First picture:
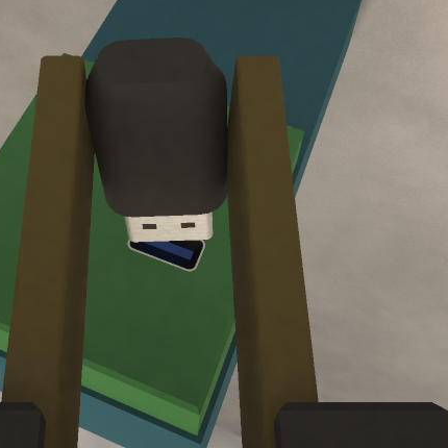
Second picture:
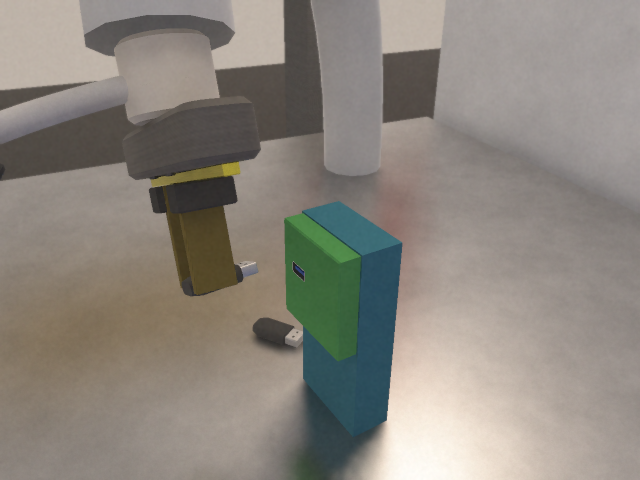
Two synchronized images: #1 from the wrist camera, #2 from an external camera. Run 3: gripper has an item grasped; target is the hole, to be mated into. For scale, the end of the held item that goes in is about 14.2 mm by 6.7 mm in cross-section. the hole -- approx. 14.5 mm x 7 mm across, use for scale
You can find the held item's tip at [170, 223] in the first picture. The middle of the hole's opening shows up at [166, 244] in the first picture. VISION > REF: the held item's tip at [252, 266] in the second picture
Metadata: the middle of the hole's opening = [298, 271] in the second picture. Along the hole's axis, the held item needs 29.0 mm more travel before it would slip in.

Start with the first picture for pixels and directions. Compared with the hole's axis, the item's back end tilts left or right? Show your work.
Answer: Tip at [170, 223]
30 mm back along its center line: [157, 115]
If it were straight, that would be at [172, 118]
The difference has a component of 15.3 px left
At about 7.11 px/mm, that's 15.3 / 7.11 = 2.2 mm
Its back end leans asin(2.2 / 30) = 4° that way, so its tip points right
Answer: Left

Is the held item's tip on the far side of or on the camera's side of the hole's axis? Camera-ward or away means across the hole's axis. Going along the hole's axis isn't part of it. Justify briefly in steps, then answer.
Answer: The first picture: tip at [170, 223], hole at [166, 244]
The second picture: tip at [252, 266], hole at [298, 271]
Let g be the gap along the axis, d the offset away from the first picture's camera, and s the offset to the right in the first picture
s ≈ 0.7 mm
In the first picture it looks 3.4 mm out along the axis: 0.46 g + 0.89 d = 3.4
In the second picture it looks 25.4 mm out along the axis: 0.91 g + 0.11 d + 0.41 s = 25.4
Solving: g = 28.9 mm, d = -11.1 mm
Answer: Camera's side

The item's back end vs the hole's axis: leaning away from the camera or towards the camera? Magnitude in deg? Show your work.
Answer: If it were straight, the item would be seen about 29° from end-on
It's seen about 30° from end-on
Its back end leans 30 - 29 = 1° away from the camera, so its tip points towards the camera
Answer: Away, 1°

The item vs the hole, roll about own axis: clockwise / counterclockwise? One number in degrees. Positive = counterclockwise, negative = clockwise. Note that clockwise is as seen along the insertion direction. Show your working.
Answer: Across its tip, its midline runs from [128, 225] to [212, 222]
Matched to the hole, that would run from [132, 211] to [209, 236]
So it's rolled about 23° counterclockwise
Answer: +23

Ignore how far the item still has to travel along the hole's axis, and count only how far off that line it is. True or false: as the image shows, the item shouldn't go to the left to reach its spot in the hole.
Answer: False

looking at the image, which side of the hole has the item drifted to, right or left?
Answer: right

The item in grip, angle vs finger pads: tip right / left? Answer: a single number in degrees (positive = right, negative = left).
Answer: +4

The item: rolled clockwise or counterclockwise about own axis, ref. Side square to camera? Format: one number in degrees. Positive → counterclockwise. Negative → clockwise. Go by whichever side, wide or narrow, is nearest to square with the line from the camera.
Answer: -5
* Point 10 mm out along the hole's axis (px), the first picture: [166, 220]
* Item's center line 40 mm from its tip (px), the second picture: [189, 288]
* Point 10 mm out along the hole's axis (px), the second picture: [284, 276]
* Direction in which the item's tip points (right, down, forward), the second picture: [0.81, -0.27, 0.52]
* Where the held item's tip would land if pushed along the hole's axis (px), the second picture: [294, 253]
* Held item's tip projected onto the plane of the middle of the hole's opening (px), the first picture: [168, 295]
